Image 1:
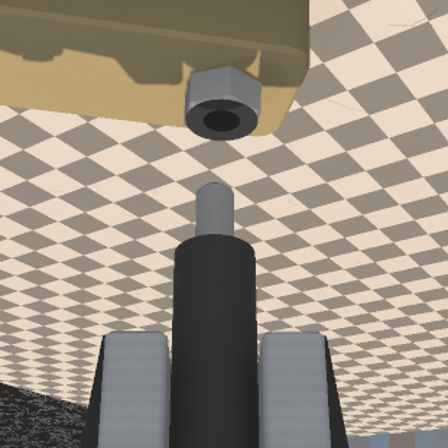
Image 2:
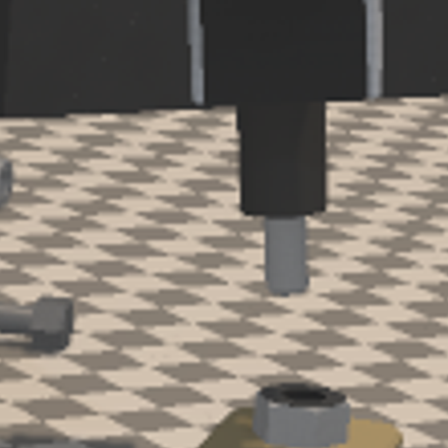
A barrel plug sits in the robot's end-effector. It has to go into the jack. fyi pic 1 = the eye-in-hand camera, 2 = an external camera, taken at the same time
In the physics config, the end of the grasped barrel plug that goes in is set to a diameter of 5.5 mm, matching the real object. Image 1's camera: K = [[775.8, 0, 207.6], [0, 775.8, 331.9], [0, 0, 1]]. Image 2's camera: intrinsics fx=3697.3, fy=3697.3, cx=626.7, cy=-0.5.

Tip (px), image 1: (214,190)
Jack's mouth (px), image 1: (221,120)
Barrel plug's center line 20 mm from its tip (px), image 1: (214,313)
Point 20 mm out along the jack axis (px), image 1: (218,239)
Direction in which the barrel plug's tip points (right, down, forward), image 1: [0.01, -0.91, 0.42]
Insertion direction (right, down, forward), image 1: [0.03, -0.95, 0.31]
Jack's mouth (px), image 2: (303,395)
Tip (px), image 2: (287,293)
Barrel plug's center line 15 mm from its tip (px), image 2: (283,178)
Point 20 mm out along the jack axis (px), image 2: (315,245)
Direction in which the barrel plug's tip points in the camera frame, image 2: [0.02, 0.99, 0.15]
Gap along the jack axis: 13.6 mm
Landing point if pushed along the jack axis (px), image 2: (279,395)
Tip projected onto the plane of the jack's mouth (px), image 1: (217,109)

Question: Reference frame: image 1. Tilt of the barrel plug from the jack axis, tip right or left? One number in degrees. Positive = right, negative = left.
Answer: -1

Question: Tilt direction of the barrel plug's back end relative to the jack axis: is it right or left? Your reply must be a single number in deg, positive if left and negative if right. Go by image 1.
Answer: -1

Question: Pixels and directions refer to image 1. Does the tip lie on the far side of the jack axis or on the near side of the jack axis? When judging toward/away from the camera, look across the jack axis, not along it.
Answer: Near side

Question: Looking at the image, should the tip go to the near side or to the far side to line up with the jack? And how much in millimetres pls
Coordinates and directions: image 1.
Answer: 3.0 mm to the far side

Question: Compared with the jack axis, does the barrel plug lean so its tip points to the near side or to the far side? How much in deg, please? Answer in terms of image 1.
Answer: 7 deg to the far side

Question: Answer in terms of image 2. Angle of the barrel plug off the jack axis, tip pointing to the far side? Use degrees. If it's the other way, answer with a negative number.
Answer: -1
